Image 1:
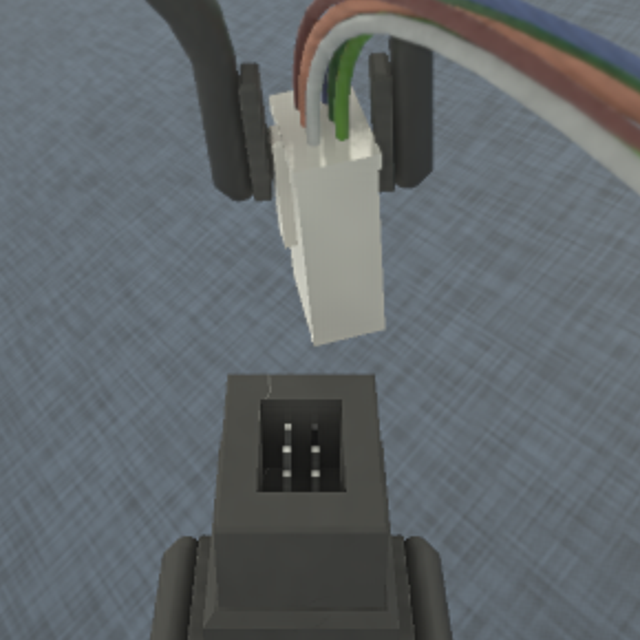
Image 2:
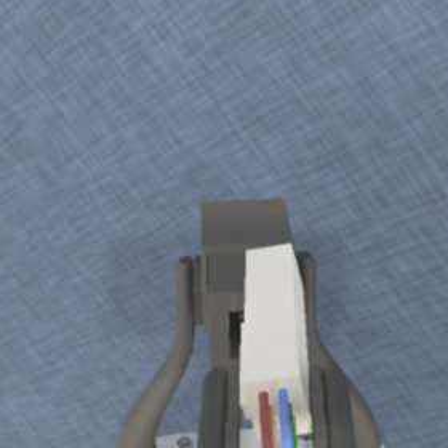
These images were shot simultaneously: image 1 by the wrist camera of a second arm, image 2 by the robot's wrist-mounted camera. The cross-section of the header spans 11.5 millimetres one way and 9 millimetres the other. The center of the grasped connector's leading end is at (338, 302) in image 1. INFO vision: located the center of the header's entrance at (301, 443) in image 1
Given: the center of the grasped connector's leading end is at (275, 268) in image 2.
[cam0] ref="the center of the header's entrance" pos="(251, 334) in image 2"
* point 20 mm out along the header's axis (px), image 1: (301, 300)
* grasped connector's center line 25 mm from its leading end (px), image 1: (324, 147)
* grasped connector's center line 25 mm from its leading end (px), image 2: (277, 388)
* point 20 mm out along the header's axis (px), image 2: (258, 420)
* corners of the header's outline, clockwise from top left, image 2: (228, 311), (273, 309), (273, 357), (229, 359)
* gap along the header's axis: 3 mm
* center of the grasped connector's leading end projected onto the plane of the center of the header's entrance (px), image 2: (273, 258)
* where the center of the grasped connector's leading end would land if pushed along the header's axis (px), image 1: (337, 321)
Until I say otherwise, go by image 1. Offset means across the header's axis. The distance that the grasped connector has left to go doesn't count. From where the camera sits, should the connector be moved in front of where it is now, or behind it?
in front
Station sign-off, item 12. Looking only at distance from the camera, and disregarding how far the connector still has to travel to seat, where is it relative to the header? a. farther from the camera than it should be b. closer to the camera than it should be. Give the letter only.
a
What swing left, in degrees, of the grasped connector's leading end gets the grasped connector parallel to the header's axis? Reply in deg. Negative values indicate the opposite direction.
+4
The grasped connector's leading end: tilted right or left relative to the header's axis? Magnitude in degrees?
right, 4°
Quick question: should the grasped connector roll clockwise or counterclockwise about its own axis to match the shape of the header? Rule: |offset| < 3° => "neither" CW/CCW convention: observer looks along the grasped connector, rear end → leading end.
clockwise
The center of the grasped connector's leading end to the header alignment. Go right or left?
left
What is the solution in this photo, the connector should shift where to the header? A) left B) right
A
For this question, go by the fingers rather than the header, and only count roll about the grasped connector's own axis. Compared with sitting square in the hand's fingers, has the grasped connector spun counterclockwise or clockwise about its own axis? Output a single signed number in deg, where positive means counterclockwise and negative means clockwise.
+11
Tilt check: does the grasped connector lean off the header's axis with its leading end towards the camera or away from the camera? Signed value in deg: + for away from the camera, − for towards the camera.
+7
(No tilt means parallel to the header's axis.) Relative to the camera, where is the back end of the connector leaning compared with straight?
Toward the camera
